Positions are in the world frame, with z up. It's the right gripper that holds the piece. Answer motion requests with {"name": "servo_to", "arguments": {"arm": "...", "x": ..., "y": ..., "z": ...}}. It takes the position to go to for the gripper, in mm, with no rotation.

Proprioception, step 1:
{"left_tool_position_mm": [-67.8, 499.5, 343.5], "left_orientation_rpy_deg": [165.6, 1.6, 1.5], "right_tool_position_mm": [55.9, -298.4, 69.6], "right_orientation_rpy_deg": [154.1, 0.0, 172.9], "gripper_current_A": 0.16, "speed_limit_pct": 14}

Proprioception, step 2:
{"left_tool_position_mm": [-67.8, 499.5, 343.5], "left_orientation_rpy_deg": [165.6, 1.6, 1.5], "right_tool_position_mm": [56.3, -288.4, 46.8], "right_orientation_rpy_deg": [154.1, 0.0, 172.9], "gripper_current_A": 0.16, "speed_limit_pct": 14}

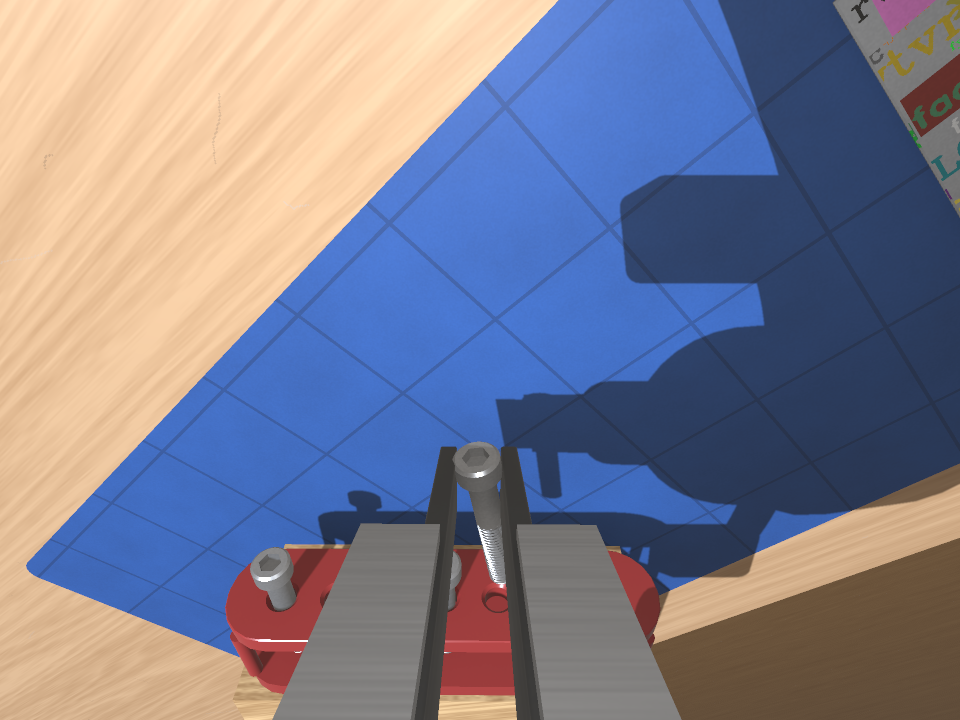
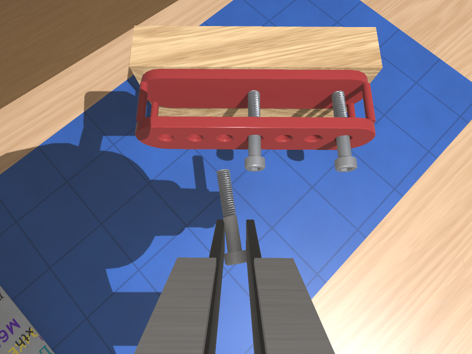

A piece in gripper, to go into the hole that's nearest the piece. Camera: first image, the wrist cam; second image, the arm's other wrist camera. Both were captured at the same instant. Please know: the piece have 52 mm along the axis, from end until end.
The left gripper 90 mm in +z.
{"name": "servo_to", "arguments": {"arm": "left", "x": -67.8, "y": 499.5, "z": 433.5}}

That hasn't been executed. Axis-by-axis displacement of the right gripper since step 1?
[0.4, 10.0, -22.8]
